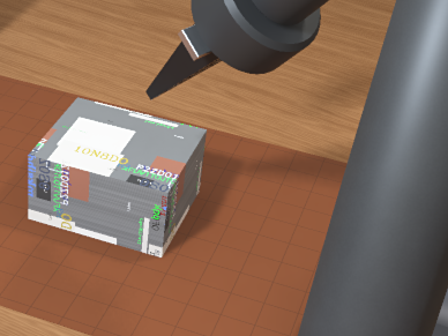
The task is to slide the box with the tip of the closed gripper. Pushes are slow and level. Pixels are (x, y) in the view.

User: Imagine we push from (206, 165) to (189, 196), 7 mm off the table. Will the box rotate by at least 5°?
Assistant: Yes
